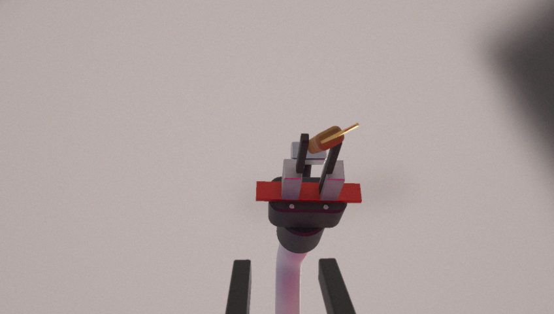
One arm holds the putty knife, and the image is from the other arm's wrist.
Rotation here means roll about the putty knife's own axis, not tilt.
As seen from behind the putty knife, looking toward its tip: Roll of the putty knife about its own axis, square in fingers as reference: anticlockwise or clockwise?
Clockwise
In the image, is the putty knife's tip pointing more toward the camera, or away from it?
Toward
